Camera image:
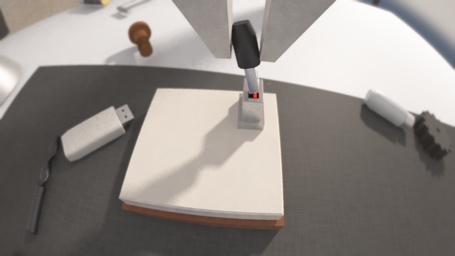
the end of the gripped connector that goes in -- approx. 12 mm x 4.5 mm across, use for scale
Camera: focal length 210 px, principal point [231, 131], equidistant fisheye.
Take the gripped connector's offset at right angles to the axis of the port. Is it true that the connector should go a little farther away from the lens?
Yes
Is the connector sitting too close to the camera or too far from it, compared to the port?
Too close
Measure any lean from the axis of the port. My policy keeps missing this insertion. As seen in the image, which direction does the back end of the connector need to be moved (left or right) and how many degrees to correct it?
Right, 16 degrees
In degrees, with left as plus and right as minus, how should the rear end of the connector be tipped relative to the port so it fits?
-16°
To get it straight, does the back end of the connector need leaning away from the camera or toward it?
Toward the camera
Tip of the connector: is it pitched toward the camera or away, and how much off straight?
Toward, 13°
